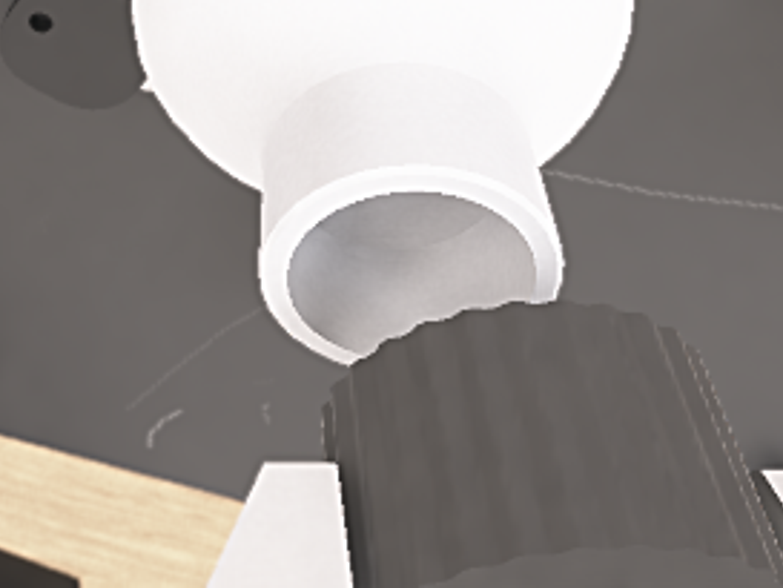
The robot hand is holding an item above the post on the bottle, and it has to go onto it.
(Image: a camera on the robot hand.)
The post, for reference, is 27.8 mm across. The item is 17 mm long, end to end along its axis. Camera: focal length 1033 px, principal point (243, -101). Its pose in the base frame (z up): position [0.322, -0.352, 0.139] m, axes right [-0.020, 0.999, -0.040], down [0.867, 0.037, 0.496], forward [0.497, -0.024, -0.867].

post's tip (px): (410, 281)
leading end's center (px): (510, 412)
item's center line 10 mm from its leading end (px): (541, 538)
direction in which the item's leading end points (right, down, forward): [-0.03, -0.58, 0.82]
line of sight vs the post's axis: 50°
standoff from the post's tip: 9 mm
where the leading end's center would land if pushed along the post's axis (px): (492, 321)
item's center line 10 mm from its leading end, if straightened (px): (534, 531)
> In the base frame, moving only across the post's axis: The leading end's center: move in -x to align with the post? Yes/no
yes
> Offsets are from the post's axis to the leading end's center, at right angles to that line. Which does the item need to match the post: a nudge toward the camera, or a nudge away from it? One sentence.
It needs a nudge toward the camera.
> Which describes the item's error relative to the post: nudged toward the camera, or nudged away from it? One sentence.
It's nudged away from the camera.
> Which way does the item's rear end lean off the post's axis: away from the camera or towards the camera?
away
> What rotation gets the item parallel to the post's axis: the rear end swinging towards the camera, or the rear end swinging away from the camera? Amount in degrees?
towards, 6°
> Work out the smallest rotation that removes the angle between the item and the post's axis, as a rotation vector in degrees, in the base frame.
[4, -5, 0]
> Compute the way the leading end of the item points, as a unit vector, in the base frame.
[-0.10, -0.07, -0.99]
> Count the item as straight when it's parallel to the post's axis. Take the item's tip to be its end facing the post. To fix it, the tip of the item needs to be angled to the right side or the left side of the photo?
It needs to be angled to the right side.
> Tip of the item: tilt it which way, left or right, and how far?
3° to the right
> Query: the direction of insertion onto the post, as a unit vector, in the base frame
[0.00, 0.00, -1.00]
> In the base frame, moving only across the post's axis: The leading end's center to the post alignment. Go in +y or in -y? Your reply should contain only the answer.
-y
